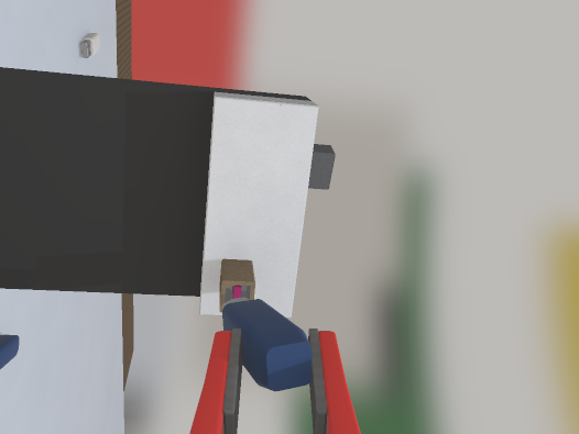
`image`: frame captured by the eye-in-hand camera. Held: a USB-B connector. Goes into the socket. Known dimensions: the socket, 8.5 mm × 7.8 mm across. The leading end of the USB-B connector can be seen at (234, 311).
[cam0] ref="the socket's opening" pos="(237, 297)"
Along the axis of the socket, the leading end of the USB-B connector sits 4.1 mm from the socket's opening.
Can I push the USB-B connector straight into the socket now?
Not yet. Tilt the USB-B connector's rear end 13° left and 17° away from the camera, pivoting on its tip. Twist it 6° clockwise, as seen from its rear end. Shift the USB-B connector 1.1 mm right and 2.4 mm toward the camera. Then slide it straight in.
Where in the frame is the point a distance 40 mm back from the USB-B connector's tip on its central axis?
(275, 352)
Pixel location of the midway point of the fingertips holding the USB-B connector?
(275, 344)
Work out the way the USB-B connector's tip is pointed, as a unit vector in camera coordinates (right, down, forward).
[-0.31, 0.00, 0.95]
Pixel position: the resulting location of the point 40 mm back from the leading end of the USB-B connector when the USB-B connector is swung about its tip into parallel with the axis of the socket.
(239, 403)
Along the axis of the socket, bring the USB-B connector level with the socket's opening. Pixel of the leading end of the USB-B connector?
(234, 304)
